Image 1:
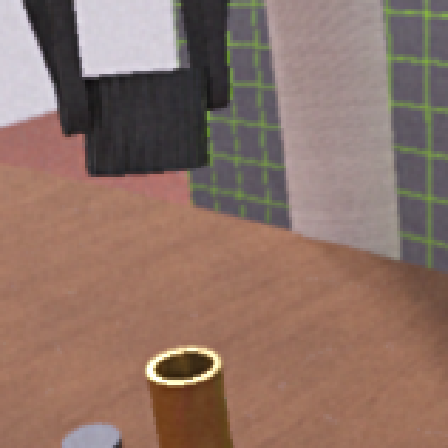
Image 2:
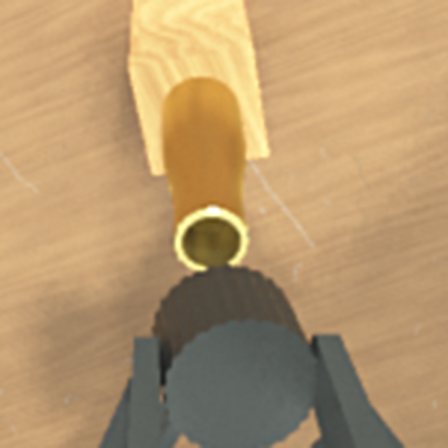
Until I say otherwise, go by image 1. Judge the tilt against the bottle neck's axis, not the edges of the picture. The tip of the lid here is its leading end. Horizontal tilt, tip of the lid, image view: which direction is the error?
Left

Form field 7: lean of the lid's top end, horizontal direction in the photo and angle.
Right, 3°

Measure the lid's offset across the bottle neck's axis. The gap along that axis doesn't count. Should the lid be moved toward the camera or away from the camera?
toward the camera

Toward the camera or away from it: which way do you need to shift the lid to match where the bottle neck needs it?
Toward

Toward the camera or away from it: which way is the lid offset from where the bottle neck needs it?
Away

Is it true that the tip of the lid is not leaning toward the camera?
No

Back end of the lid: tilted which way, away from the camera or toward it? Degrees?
Away from the camera, 10°

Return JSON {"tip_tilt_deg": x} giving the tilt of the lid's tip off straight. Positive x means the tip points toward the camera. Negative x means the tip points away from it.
{"tip_tilt_deg": 10}

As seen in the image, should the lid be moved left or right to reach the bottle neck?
Right

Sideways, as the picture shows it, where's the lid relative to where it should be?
Too far left
